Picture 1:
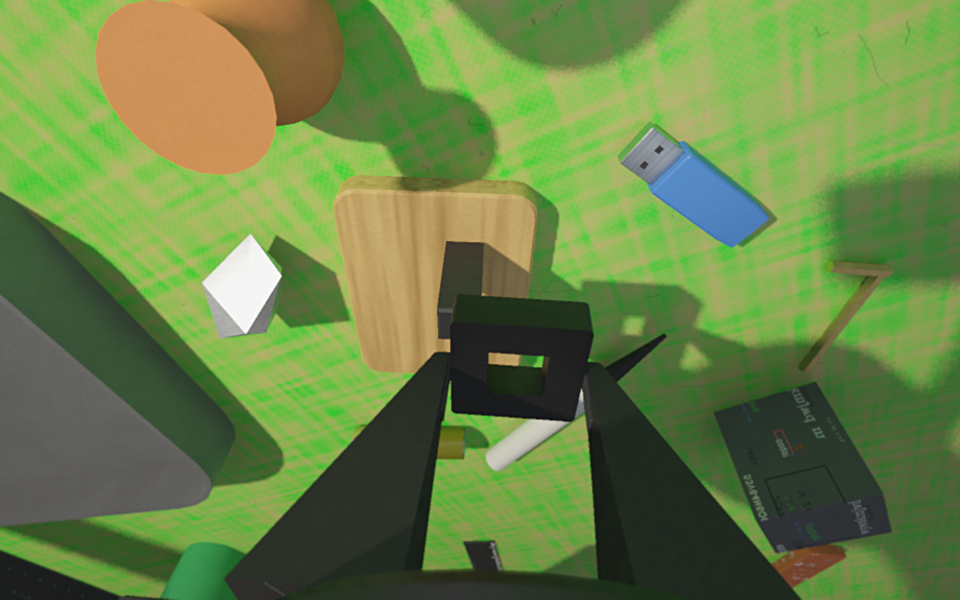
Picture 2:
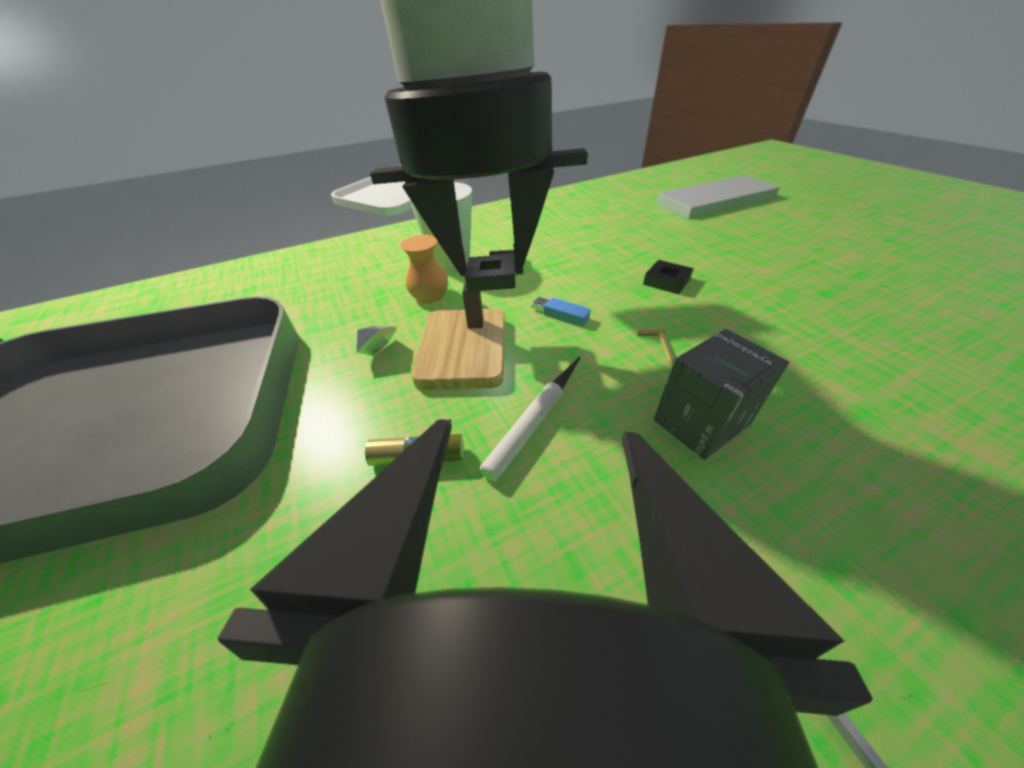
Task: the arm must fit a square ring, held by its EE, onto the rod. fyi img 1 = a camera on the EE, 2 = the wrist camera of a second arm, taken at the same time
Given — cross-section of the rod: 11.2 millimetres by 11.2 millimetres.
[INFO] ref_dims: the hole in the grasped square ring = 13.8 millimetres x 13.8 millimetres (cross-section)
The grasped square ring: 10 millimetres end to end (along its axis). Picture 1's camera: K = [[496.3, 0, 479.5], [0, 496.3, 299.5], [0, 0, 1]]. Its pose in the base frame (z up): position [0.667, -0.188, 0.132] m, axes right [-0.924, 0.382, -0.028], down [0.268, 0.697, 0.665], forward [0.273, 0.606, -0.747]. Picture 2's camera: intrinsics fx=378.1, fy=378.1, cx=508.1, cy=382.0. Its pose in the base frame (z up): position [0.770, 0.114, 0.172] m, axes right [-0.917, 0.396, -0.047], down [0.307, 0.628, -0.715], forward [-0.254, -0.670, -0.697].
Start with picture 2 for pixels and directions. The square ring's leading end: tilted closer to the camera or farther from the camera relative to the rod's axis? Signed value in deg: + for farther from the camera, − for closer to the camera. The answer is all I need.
-3
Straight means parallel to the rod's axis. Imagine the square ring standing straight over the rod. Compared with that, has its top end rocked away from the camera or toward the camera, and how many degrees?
Away from the camera, 3 degrees.
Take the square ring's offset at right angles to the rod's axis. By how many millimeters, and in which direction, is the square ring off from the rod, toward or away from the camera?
2 mm toward the camera
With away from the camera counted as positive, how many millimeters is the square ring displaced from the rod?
-2 mm
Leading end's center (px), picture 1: (517, 346)
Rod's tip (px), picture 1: (459, 326)
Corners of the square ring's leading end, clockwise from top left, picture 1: (454, 292), (590, 301), (570, 392), (455, 383)
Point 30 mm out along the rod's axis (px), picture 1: (450, 425)
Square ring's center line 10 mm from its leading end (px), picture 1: (516, 375)
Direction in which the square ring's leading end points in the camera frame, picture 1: [0.07, -0.62, 0.78]
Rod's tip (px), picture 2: (471, 287)
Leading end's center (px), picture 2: (492, 279)
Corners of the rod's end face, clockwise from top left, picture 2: (464, 283), (478, 283), (477, 290), (463, 291)
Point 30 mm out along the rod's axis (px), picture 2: (465, 244)
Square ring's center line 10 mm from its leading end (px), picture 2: (490, 264)
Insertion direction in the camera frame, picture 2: [0.05, 0.72, 0.70]
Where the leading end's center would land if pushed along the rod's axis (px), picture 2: (492, 286)
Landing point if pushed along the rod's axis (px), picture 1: (516, 330)
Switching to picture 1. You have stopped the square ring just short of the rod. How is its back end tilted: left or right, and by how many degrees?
Left, 2°
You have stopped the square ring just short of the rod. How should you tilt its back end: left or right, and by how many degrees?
Right, 2°
